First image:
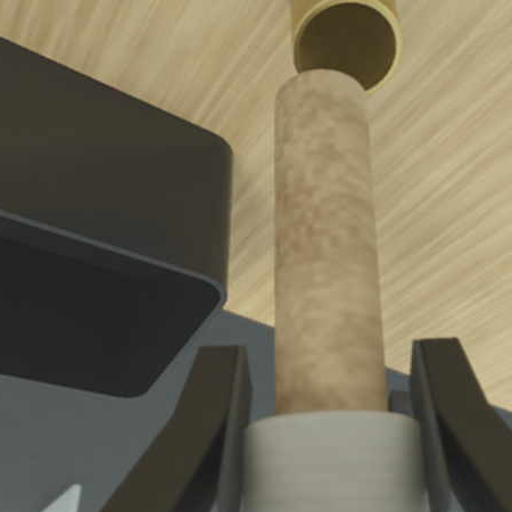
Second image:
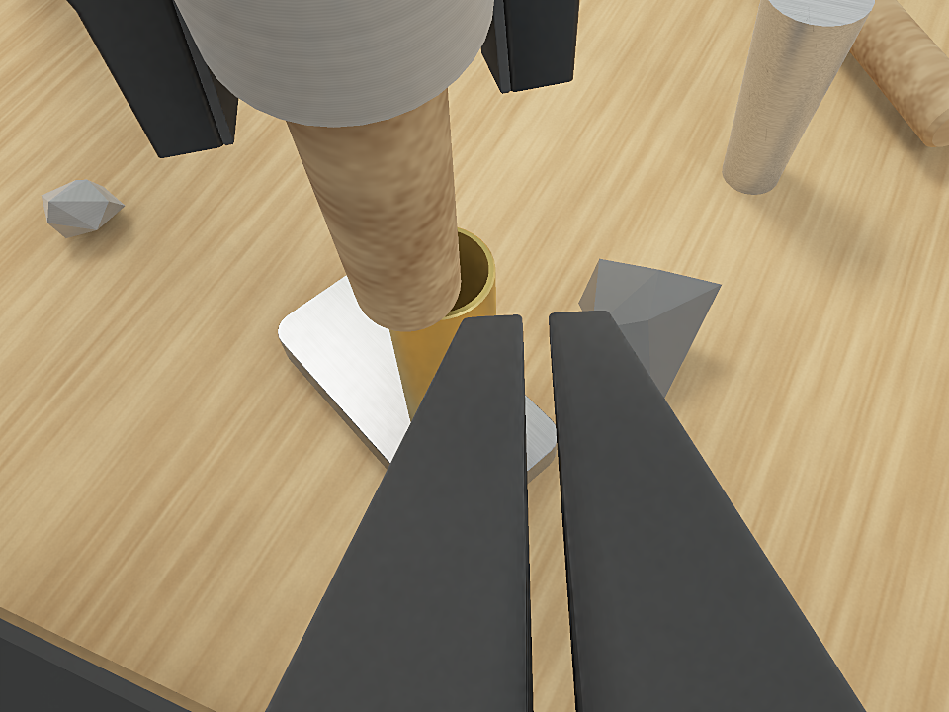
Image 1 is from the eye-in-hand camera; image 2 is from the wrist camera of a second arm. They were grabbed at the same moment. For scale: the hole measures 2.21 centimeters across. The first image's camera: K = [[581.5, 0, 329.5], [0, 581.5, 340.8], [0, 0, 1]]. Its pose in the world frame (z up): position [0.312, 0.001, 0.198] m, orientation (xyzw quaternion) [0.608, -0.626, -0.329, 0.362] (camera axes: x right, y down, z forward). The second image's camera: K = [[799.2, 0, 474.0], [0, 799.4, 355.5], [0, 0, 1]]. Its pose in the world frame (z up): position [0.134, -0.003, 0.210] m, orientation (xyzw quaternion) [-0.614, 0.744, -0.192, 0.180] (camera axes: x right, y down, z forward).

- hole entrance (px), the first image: (347, 52)
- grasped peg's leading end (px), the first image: (320, 98)
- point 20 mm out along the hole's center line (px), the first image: (354, 110)
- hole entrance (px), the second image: (436, 269)
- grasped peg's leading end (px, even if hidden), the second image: (408, 285)
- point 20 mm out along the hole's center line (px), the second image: (428, 205)
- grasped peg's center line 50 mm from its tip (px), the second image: (375, 140)
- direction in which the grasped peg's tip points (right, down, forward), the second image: [0.01, 0.32, 0.95]
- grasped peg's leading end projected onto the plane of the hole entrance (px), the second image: (411, 302)
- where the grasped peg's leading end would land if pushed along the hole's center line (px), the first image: (319, 82)
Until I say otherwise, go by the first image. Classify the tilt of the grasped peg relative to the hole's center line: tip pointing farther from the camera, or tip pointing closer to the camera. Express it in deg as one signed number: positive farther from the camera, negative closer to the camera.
-11.7
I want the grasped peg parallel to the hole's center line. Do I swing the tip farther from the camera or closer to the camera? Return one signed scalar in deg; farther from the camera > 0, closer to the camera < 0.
11.7
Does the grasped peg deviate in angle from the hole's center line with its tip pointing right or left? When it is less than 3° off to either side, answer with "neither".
neither
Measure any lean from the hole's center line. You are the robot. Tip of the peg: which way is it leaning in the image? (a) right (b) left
a
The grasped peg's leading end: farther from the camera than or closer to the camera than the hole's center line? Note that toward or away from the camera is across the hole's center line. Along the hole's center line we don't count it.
farther
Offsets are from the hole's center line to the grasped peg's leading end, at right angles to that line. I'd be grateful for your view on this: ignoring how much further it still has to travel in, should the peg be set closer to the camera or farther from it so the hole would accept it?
closer
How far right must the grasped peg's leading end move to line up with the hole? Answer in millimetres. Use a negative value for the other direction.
7.0
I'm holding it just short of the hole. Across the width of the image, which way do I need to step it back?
To the right.
